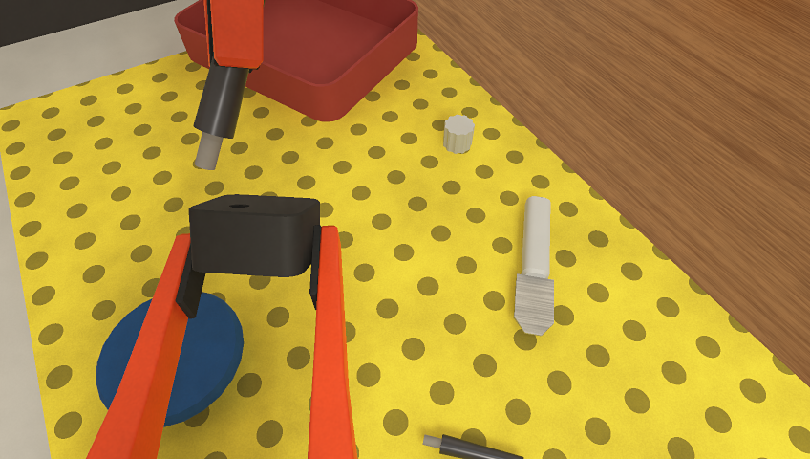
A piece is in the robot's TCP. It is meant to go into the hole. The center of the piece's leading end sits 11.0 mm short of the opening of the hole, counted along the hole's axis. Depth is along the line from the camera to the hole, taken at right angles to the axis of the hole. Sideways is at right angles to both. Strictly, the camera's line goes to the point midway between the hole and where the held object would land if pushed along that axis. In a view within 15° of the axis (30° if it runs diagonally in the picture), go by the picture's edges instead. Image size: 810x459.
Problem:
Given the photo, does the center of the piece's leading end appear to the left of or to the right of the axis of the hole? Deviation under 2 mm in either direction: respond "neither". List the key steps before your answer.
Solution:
Tip at x=204, y=167, hole at x=239, y=205
Gap along the axis ≈ 11.0 mm
Pushed straight in, it lands at x=207, y=213
Its miss has a component of 32.6 px left
Scale that way ≈ 4.27 px/mm
Offset = 32.6 / 4.27 = 7.6 mm
So: Left
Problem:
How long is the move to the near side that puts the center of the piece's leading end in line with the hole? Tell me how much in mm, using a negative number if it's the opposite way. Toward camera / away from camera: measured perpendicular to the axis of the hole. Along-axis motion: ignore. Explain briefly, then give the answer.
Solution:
Tip at x=204, y=167, hole at x=239, y=205
Gap along the axis ≈ 11.0 mm
Pushed straight in, it lands at x=207, y=213
Its miss has a component of 6.5 px to the near side
Scale that way ≈ 0.75 px/mm
Offset = 6.5 / 0.75 = 8.7 mm
So: -8.7
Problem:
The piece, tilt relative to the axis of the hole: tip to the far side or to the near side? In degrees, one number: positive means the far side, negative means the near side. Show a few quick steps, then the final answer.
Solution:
If it were straight, the piece would be seen about 84° from end-on
It's seen about 77° from end-on
Its rear end leans 84 - 77 = 7° to the near side, so its tip points to the far side
So: +7
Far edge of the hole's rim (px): x=239, y=204
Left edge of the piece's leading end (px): x=194, y=164
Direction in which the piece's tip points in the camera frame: [-0.34, 0.91, 0.23]
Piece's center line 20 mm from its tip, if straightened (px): x=199, y=77
